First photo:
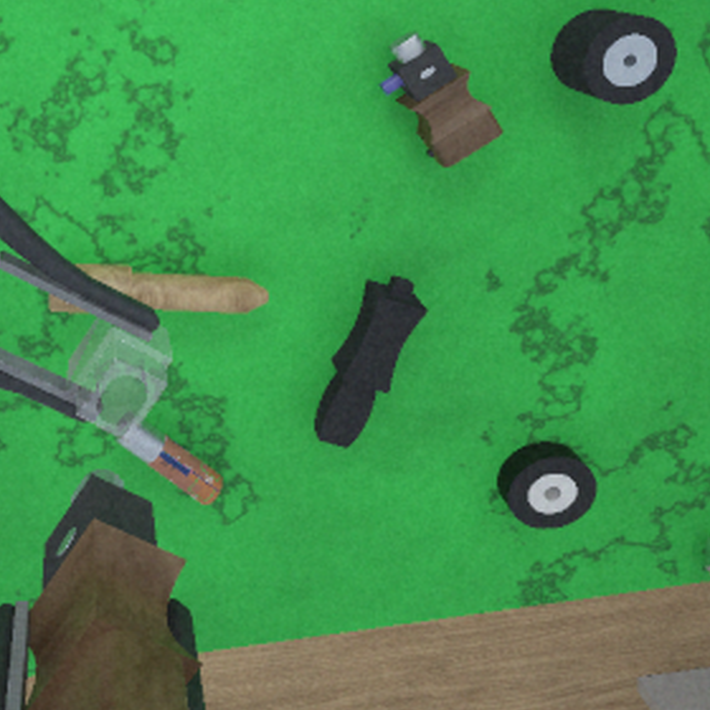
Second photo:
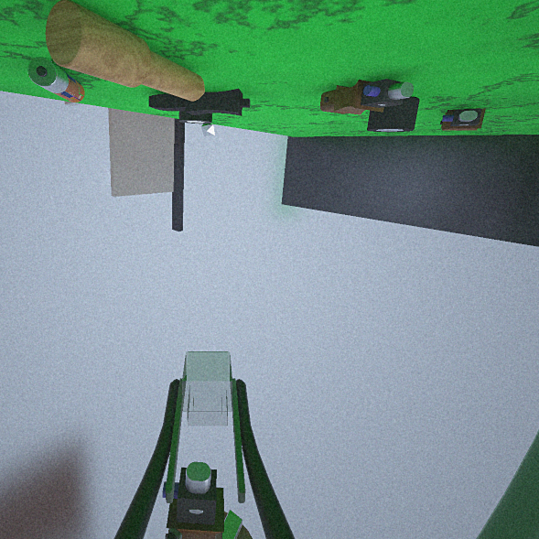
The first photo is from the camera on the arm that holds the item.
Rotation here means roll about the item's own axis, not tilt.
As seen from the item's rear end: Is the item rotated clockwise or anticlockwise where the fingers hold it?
clockwise
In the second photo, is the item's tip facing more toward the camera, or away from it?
toward
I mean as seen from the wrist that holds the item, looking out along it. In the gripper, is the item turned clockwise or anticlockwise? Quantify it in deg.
clockwise, 31°
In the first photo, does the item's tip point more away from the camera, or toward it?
away
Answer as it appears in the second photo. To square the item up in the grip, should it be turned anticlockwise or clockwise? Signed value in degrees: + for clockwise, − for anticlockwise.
31
